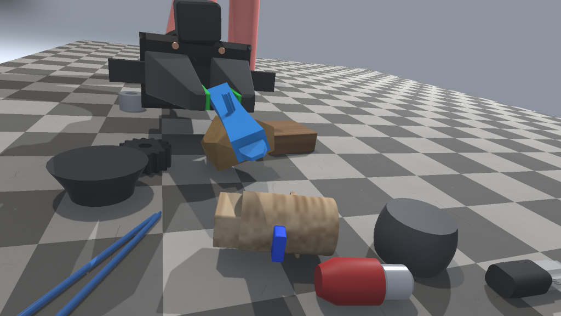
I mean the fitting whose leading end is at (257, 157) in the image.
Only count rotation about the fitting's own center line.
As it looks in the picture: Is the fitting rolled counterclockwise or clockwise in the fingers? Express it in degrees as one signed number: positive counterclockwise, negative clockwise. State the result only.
24

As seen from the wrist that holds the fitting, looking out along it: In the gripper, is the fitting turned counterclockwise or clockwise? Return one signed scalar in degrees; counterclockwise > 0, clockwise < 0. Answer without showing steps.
-24

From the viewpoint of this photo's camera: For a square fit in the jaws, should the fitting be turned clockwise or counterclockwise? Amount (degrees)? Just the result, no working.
Clockwise, 24°

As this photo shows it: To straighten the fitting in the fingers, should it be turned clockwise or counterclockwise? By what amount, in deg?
Clockwise, 24°
